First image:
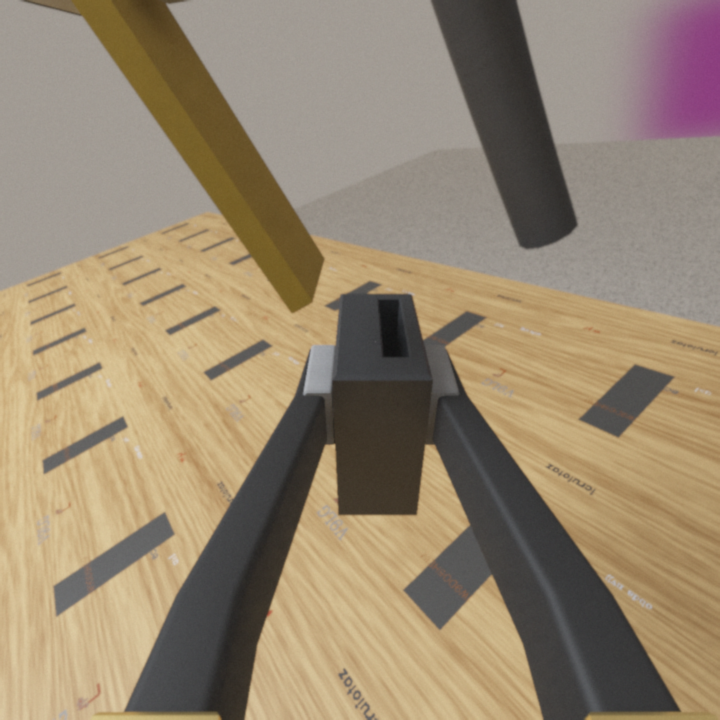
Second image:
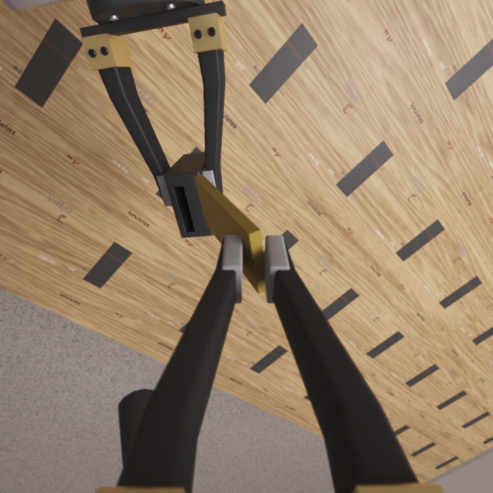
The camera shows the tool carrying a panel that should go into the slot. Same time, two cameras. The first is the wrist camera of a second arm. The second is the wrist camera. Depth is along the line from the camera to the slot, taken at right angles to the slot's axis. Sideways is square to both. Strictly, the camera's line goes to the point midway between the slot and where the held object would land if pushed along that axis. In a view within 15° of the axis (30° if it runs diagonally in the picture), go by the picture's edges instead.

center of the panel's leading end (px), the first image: (310, 283)
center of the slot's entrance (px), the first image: (392, 323)
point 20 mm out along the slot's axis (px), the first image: (395, 263)
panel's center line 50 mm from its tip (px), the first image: (183, 88)
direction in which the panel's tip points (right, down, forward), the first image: [0.50, 0.76, 0.41]
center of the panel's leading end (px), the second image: (204, 201)
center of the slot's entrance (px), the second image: (184, 210)
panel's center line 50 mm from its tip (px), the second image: (234, 235)
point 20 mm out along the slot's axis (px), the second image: (176, 222)
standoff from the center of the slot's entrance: 20 mm
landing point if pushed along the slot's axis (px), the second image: (210, 189)
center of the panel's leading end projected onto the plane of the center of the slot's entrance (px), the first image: (315, 347)

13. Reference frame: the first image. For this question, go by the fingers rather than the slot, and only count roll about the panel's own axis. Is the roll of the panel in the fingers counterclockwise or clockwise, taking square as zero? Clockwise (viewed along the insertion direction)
counterclockwise

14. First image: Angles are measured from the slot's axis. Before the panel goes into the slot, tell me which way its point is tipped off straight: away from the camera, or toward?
Toward

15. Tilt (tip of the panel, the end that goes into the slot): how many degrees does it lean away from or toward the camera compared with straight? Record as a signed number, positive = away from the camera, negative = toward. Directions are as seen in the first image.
-5.6°

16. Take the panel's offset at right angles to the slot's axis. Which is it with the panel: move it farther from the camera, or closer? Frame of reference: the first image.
Move it farther from the camera, 14 mm.

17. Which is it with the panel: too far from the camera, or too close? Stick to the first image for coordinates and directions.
Too close to the camera, 14 mm.

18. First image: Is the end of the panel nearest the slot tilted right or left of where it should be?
right

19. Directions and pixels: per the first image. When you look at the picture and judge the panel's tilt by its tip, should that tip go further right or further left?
The tip should go further left.

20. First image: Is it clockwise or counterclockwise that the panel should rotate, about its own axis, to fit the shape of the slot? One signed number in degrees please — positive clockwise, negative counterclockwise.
+1.2

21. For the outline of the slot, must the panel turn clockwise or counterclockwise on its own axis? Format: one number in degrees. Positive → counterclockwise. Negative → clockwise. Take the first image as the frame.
-1.2
